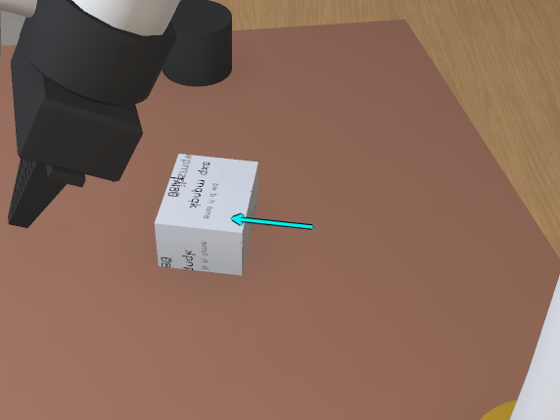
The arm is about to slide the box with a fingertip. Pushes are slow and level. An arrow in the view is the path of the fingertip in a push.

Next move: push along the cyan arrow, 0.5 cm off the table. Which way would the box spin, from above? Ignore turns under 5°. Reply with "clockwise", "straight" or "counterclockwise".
counterclockwise

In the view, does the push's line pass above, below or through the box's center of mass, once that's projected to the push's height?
Above it

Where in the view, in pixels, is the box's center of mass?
[209, 212]

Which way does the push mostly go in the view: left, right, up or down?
left

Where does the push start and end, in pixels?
From [311, 227] to [233, 218]
